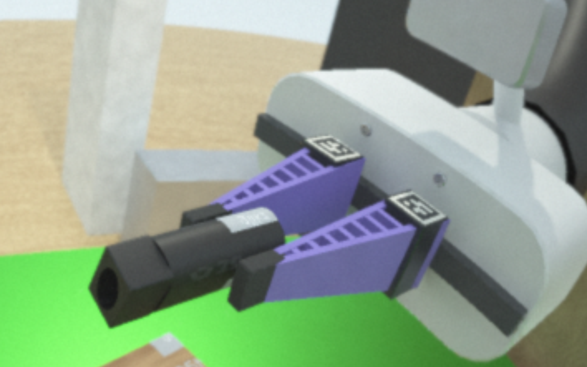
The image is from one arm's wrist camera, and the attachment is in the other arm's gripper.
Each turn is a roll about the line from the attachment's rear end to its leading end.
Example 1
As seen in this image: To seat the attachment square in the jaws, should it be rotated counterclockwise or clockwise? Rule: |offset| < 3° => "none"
Counterclockwise

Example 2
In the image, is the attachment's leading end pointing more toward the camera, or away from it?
Toward
